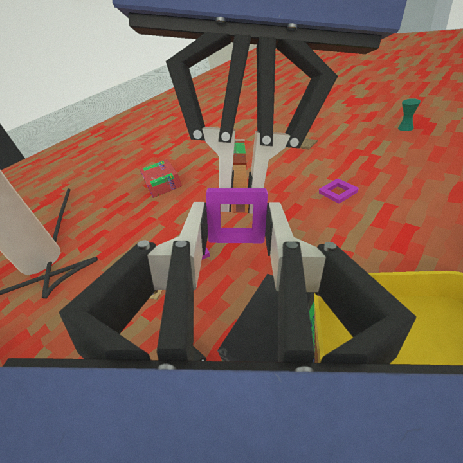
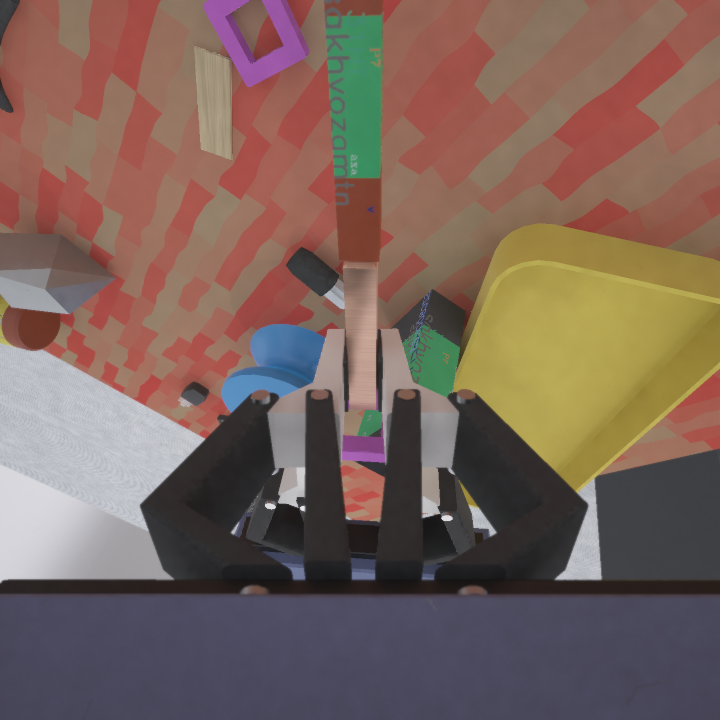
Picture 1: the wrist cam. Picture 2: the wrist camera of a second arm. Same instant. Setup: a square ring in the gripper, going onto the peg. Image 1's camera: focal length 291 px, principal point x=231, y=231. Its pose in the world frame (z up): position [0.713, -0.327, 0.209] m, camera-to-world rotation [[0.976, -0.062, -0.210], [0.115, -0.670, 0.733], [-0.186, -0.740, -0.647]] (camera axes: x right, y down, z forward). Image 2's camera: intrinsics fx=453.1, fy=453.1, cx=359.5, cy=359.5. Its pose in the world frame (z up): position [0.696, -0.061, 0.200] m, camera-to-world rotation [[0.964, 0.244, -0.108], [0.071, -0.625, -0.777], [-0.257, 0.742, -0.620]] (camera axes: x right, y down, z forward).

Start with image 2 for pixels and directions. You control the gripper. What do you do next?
It's lined up and straight, so guide it straight on.

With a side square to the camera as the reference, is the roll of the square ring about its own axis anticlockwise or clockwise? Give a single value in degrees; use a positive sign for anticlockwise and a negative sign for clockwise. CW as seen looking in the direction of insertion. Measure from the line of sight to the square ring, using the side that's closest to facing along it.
6
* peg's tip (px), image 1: x=240, y=207
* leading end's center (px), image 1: x=236, y=214
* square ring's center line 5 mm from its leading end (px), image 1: x=236, y=218
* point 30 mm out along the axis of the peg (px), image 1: x=241, y=237
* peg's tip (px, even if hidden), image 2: x=364, y=404
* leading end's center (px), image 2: x=358, y=417
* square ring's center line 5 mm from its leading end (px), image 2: x=358, y=426
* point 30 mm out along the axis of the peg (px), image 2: x=365, y=455
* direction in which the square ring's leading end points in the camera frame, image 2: [-0.01, -0.75, -0.66]
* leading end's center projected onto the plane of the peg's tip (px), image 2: x=357, y=403
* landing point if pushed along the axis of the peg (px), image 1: x=236, y=207
